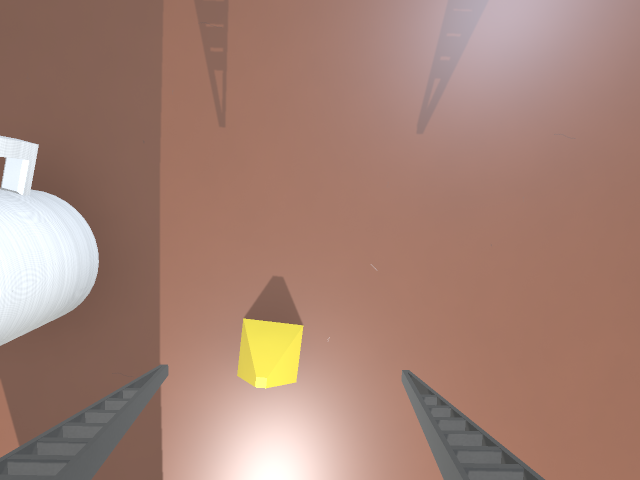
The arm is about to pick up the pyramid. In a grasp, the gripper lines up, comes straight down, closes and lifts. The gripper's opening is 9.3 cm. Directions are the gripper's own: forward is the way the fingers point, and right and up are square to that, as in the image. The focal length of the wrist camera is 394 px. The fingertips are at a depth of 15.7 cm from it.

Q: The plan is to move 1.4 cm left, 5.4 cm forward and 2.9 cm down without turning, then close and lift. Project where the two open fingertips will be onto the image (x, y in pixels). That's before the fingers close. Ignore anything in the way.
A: (178, 375) and (350, 379)

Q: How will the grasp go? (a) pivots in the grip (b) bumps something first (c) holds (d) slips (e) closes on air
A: c
